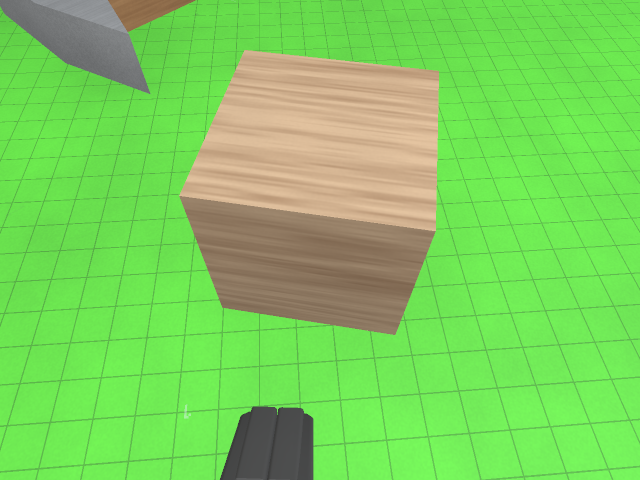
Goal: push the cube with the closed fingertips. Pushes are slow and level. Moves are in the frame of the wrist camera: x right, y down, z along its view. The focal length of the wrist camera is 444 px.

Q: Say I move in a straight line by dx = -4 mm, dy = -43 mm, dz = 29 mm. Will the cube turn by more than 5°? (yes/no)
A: yes
